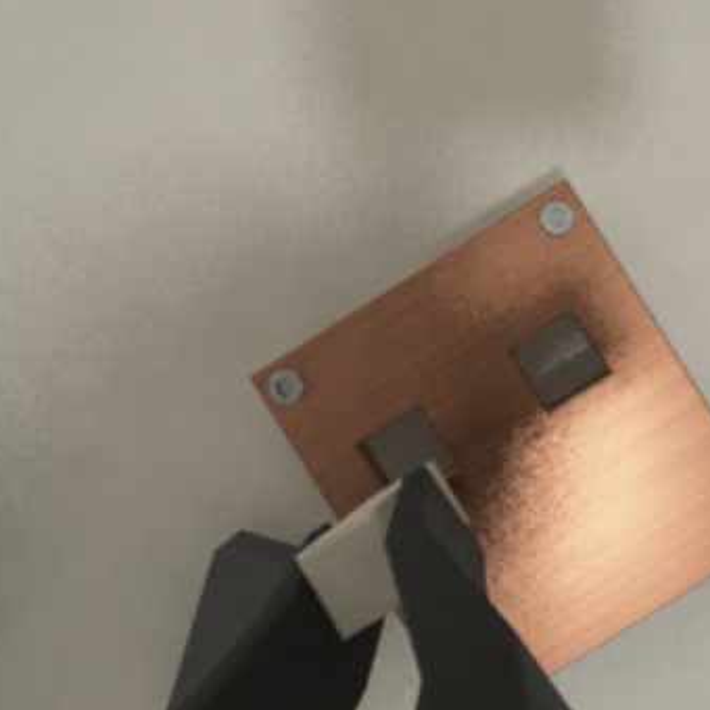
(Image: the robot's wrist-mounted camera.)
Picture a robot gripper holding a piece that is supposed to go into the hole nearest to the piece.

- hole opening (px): (406, 456)
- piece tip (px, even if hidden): (422, 507)
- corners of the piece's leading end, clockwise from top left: (381, 496), (431, 465), (463, 517), (412, 548)
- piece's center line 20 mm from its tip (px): (394, 536)
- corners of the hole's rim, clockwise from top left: (356, 445), (418, 406), (456, 468), (394, 507)
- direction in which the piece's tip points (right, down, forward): [0.10, 0.03, 0.99]
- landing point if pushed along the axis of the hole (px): (426, 498)
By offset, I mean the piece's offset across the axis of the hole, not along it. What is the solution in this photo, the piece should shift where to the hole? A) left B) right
A
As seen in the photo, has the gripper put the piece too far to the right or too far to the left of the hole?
It has put it too far to the right.
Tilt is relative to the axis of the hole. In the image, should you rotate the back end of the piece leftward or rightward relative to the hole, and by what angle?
Rightward, 5°
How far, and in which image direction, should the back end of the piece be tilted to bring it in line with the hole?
5° to the right
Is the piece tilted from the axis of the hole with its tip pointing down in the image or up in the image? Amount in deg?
2° down
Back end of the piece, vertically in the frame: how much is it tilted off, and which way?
2°, up
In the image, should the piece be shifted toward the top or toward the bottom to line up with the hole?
Toward the top
